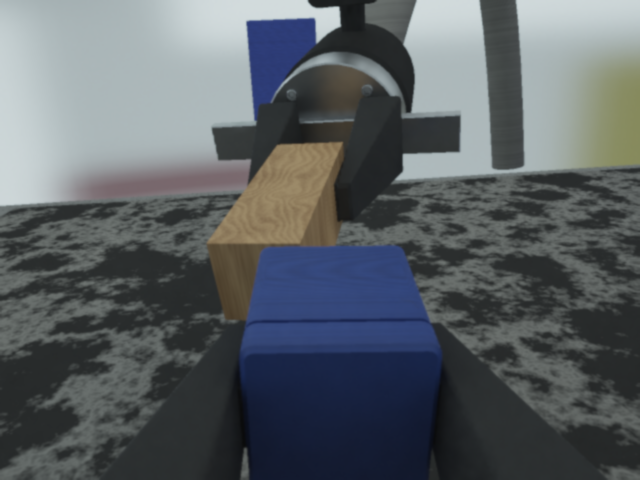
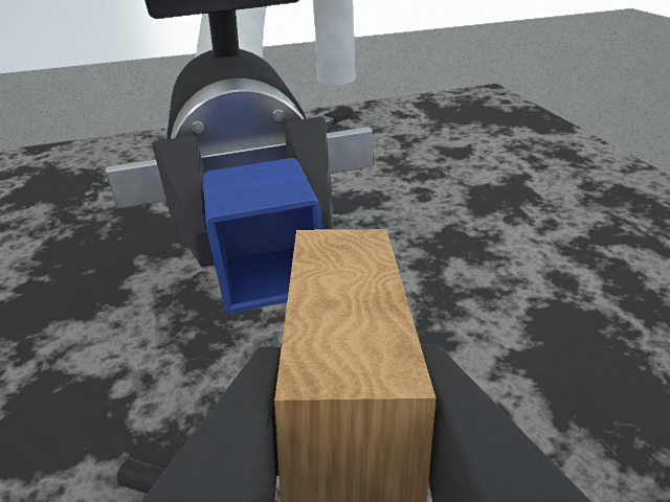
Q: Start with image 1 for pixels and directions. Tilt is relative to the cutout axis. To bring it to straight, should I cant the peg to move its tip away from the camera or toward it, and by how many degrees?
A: Tip toward the camera, 8°

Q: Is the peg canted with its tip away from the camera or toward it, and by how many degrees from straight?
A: Tip away from the camera, 8°

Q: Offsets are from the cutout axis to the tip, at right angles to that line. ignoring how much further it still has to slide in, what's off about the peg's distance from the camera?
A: it's too far

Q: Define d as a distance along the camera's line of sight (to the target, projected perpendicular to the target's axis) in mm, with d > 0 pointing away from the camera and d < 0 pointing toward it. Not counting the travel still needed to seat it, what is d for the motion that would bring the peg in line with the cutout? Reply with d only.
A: -1.7

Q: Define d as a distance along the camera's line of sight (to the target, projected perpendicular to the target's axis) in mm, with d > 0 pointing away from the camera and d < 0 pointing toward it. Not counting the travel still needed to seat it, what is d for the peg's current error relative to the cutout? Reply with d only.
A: 1.7

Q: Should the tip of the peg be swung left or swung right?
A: It should be swung right.

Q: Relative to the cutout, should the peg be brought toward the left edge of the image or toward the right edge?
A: It should be brought toward the right edge.

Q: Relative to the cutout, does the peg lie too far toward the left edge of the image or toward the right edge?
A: It lies too far toward the left edge.

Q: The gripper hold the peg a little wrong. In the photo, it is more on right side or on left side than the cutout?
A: Left side
